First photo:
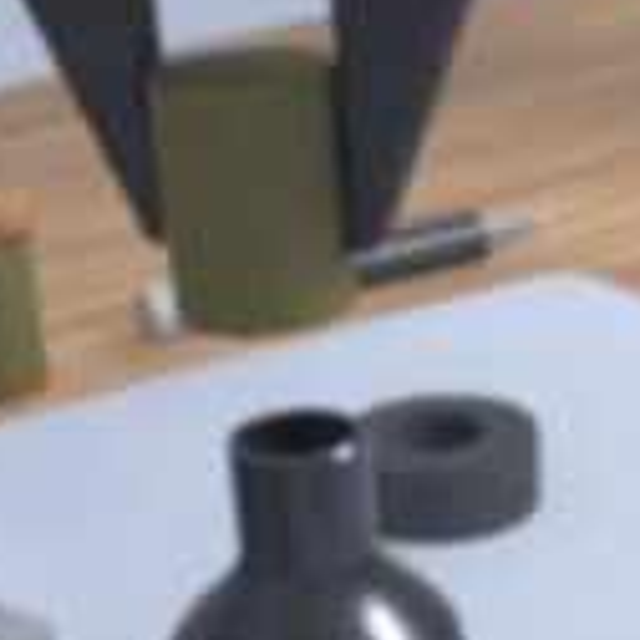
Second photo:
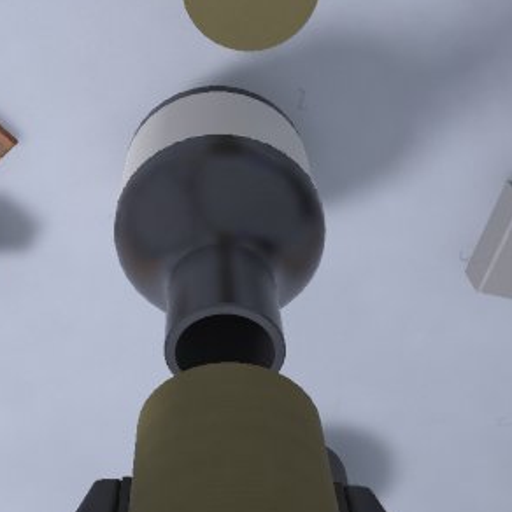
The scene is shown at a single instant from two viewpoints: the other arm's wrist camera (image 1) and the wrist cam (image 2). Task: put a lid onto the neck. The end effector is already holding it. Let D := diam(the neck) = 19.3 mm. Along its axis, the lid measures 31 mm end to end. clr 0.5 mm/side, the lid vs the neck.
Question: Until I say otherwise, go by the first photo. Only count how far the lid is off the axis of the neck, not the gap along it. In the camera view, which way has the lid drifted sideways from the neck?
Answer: To the left

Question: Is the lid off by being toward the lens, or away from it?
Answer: Toward the lens, 5 mm.
